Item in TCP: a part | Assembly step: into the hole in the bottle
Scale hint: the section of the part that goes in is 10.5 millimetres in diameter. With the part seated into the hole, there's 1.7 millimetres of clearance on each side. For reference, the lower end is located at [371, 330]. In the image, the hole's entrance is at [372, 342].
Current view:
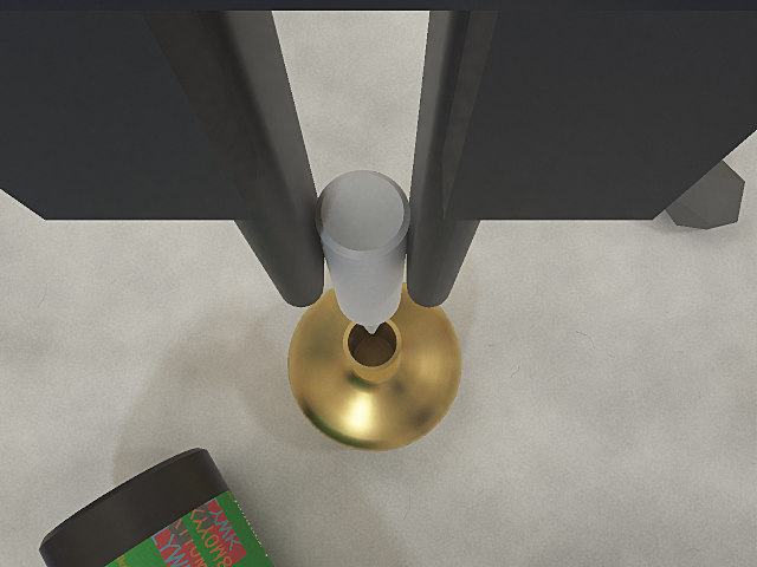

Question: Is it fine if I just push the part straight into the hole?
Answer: No. Tilt the part's upper end 3 degrees down in the image, pivoting on its lower end. Move the part 3 mm down in the image. Then slide it straight in.

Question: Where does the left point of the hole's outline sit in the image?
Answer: [347, 342]

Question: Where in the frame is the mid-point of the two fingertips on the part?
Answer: [365, 258]

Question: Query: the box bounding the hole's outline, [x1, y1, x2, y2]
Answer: [347, 317, 396, 366]

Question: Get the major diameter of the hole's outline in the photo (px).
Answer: 49 px

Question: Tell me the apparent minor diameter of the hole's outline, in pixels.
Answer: 49 px

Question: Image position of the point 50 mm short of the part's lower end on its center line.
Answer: [368, 284]

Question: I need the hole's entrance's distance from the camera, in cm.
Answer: 18.4 cm

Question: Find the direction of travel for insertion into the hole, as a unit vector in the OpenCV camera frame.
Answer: [0.00, 0.21, 0.98]

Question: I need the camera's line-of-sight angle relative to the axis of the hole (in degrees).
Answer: 7 degrees

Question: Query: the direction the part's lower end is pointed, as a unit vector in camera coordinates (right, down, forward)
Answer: [0.00, 0.26, 0.97]

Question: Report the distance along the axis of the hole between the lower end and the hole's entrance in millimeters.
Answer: Hard to tell when looking along the axis: roughly 0 to 11 mm. A side view would settle it.

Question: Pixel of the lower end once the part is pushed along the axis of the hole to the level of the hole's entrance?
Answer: [371, 331]

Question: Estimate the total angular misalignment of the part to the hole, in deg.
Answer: 3 degrees
